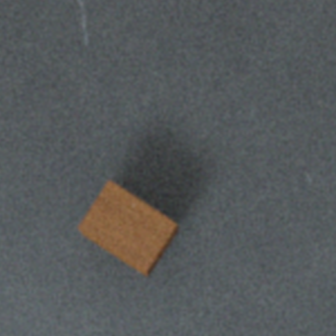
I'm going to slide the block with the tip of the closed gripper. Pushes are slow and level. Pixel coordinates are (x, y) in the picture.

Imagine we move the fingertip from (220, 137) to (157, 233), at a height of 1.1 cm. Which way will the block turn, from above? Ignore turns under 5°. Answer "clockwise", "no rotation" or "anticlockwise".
clockwise
